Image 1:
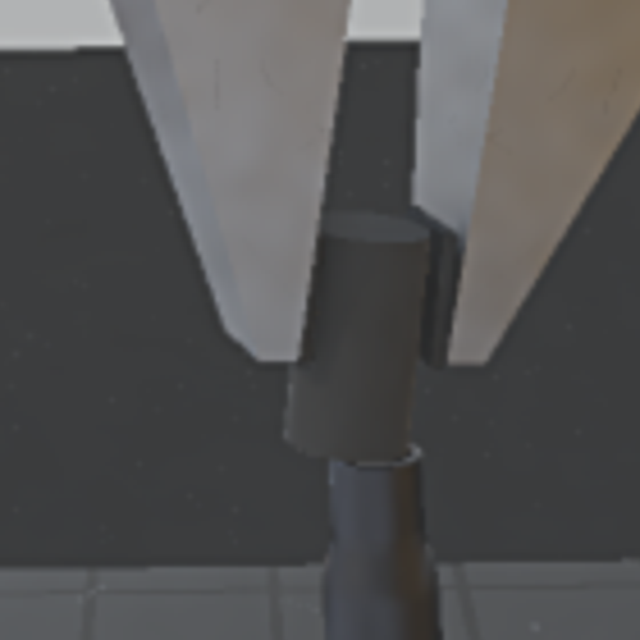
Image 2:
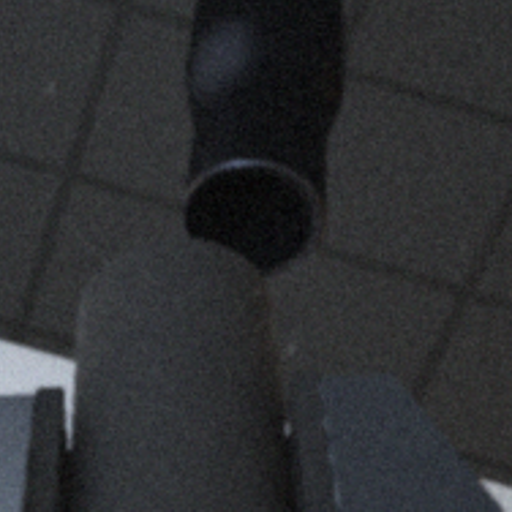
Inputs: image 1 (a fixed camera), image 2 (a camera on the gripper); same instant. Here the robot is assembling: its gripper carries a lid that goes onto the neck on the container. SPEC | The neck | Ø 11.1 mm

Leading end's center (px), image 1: (345, 444)
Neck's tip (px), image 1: (375, 451)

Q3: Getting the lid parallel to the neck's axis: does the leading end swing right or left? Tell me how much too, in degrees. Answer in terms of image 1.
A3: 7.6 degrees right

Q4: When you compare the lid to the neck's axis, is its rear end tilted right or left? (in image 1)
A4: Right
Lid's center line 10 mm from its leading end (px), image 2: (179, 430)
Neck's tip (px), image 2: (253, 222)
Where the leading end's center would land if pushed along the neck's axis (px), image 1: (346, 471)
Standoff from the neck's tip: 3.4 mm

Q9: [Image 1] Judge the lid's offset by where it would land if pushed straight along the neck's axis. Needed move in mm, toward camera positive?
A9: -7.2 mm
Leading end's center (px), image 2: (176, 311)
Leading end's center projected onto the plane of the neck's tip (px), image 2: (180, 276)

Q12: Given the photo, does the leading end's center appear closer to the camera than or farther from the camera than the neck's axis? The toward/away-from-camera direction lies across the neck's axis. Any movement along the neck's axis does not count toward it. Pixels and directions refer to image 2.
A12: Farther

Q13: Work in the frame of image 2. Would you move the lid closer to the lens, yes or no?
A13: Yes
